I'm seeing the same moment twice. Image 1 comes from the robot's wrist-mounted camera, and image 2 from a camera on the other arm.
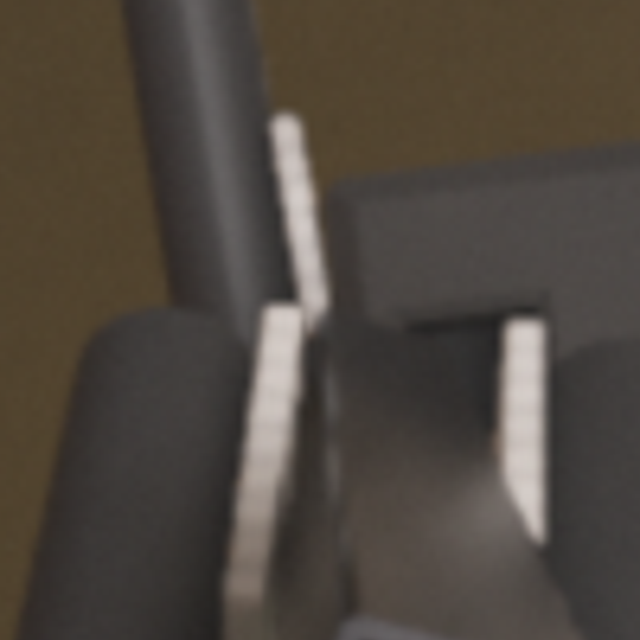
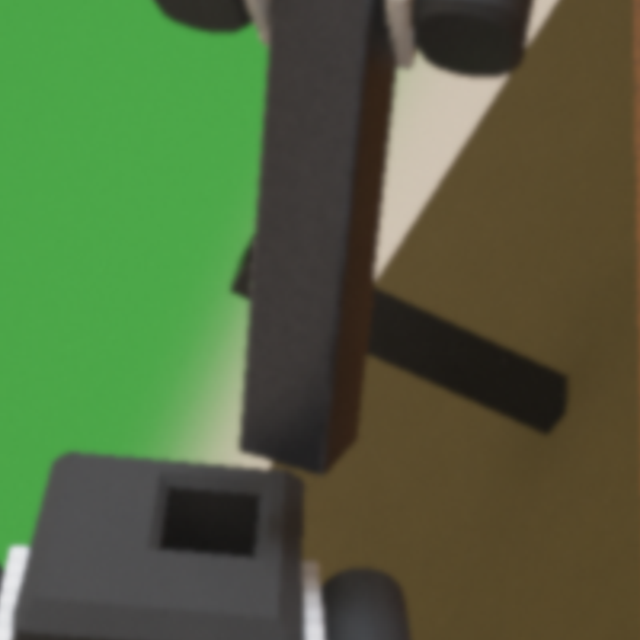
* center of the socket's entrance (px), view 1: (478, 381)
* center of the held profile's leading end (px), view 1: (365, 391)
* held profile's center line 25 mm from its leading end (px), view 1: (374, 441)
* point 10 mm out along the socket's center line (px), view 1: (482, 375)
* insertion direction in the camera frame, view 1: [-0.08, 0.24, 0.97]
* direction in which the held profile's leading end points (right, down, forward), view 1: [-0.12, 0.07, 0.99]
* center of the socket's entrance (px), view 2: (211, 513)
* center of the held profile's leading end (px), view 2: (298, 443)
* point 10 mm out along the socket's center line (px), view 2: (217, 442)
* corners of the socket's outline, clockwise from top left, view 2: (169, 478), (261, 486), (256, 550), (159, 542)
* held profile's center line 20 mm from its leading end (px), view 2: (314, 268)
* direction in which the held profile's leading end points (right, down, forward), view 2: [-0.08, 0.93, 0.36]
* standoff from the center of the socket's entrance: 10.7 mm
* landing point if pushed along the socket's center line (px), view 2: (289, 520)
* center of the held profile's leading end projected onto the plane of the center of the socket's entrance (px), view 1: (366, 397)
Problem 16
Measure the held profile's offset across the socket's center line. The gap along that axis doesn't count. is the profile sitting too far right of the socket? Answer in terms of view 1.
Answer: no
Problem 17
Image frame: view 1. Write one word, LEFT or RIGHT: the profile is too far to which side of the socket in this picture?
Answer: LEFT
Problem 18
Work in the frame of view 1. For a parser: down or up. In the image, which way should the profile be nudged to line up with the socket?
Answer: up
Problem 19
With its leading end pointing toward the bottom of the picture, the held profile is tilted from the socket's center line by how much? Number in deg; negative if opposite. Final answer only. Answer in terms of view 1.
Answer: -10
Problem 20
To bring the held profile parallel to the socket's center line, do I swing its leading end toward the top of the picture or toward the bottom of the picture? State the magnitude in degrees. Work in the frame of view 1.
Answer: 10 deg down
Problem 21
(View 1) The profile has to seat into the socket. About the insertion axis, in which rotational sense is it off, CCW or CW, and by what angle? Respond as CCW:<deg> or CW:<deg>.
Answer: CW:23
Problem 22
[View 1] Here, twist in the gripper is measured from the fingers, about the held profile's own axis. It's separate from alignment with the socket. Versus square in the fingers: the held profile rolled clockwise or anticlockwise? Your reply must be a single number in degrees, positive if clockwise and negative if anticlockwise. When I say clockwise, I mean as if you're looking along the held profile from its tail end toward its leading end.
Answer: +12
